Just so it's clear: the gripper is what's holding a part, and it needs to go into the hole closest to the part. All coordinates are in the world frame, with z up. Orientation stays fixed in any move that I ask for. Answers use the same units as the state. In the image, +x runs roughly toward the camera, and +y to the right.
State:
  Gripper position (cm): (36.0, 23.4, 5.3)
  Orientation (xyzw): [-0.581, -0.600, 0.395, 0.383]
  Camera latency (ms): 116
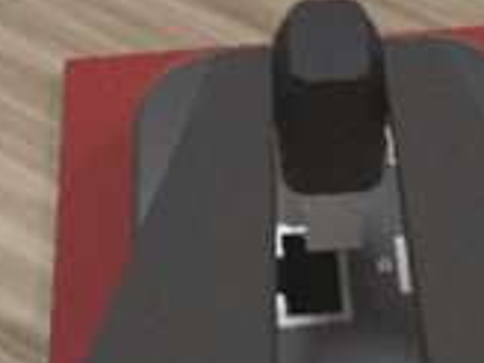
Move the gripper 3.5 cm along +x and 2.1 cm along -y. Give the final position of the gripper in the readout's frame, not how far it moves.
(39.5, 21.3, 5.3)
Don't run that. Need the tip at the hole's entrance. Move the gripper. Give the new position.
(36.4, 23.1, 4.5)
